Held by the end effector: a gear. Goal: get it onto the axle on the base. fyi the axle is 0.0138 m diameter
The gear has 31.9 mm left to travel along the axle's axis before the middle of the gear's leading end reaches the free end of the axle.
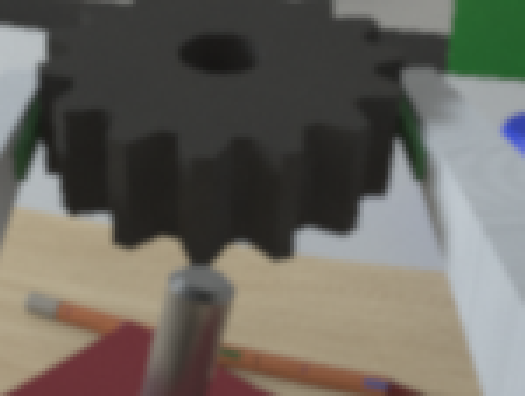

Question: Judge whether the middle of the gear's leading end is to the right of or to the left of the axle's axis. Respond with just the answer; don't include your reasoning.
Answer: Left
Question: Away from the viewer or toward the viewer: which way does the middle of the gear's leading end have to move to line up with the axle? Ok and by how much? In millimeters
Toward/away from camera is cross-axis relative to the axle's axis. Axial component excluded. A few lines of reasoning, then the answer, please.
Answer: Leading end at (219, 152), axle at (204, 277)
Gap along the axis ≈ 31.9 mm
Pushed straight on, it lands at (183, 302)
Its miss has a component of 28.9 px toward the viewer
Scale that way ≈ 2.61 px/mm
Offset = 28.9 / 2.61 = 11.1 mm
Final answer: 11.1 mm away
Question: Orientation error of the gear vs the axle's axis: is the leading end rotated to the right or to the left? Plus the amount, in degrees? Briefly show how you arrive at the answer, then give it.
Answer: Leading end at (219, 152)
20 mm back along its center line: (221, 53)
If it were straight, that would be at (243, 46)
The difference has a component of 19.7 px to the left
At about 5.97 px/mm, that's 19.7 / 5.97 = 3.3 mm
Its back end leans asin(3.3 / 20) = 9° that way, so its leading end points to the right
Final answer: 9° right
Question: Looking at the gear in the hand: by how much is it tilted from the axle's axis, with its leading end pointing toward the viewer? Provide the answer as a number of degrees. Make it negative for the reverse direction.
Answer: -13
